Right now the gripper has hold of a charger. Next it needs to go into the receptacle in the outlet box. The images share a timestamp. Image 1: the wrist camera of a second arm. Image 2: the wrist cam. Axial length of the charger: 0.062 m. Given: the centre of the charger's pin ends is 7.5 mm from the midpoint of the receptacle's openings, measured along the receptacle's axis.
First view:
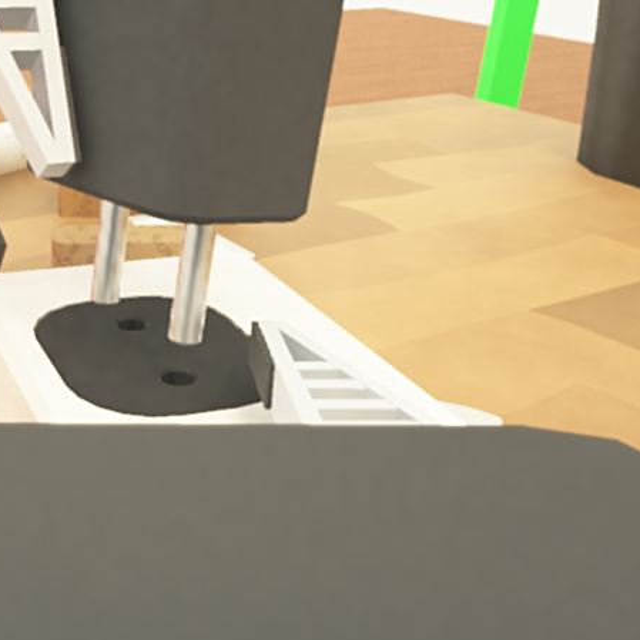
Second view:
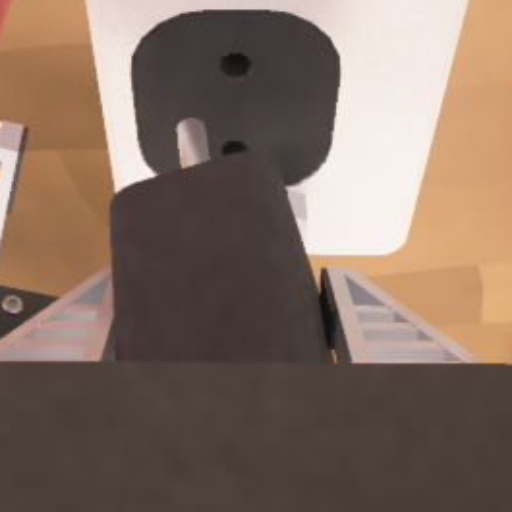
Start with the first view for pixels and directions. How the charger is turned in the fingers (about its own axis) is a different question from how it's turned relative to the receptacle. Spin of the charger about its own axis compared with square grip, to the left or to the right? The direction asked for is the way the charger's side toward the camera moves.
right

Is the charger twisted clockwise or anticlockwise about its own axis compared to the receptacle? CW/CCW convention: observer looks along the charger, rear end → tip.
anticlockwise

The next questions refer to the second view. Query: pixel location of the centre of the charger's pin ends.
[208, 169]

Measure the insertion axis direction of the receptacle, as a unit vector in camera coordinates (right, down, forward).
[0.02, -0.83, 0.55]

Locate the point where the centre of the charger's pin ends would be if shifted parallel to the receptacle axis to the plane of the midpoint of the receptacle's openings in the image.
[208, 136]

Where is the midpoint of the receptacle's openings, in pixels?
[235, 112]

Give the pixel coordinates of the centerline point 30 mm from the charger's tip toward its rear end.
[229, 312]

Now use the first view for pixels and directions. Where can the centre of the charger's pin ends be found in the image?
[141, 321]

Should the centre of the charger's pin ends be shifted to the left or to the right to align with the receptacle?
right

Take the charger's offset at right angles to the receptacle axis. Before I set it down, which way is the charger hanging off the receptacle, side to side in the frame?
Left

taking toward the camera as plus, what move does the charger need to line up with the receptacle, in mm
-7 mm

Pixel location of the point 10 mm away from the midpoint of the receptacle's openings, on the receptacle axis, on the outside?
[157, 287]

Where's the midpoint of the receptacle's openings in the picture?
[153, 348]

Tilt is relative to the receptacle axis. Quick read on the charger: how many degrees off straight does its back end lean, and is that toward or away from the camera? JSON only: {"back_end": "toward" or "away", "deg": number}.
{"back_end": "away", "deg": 8}

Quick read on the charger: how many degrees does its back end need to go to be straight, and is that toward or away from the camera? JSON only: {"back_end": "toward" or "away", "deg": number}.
{"back_end": "toward", "deg": 8}

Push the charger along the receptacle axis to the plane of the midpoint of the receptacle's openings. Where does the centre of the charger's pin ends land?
[139, 368]

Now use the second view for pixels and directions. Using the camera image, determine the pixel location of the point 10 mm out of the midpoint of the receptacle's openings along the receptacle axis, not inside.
[234, 158]

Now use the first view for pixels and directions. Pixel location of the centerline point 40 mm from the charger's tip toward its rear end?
[180, 24]

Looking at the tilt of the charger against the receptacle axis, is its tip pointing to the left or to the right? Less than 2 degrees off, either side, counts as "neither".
left

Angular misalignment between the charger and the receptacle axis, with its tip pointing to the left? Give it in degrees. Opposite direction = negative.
4
